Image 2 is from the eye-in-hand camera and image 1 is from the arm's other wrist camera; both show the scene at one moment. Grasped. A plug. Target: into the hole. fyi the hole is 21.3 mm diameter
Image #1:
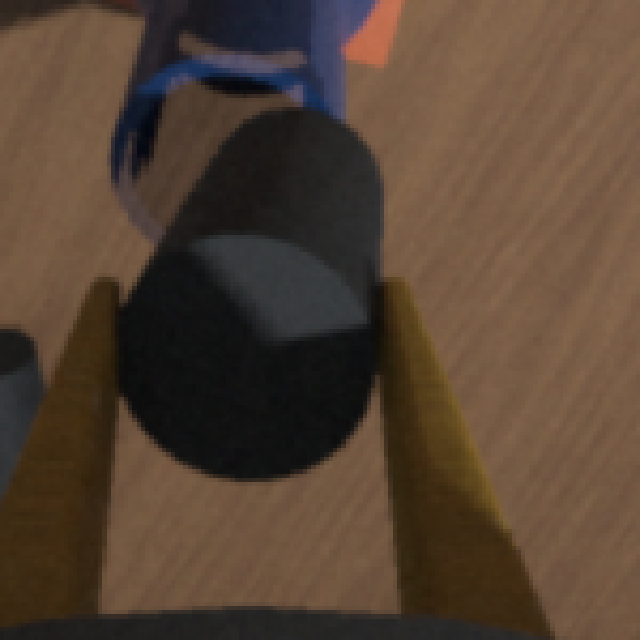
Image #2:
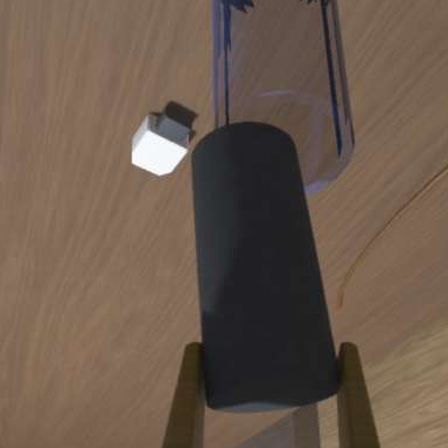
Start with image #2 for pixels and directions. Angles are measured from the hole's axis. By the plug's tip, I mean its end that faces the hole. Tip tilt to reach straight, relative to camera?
7.7° away from the camera.

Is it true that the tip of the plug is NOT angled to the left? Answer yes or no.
no

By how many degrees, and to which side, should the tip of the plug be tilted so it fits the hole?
4.3° to the right

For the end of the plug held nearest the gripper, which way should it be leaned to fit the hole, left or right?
left

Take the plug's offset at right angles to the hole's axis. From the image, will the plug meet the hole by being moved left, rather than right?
No

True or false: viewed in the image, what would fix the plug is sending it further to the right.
True

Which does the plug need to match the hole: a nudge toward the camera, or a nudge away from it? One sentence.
It needs a nudge away from the camera.

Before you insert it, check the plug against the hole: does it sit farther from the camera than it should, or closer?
Closer
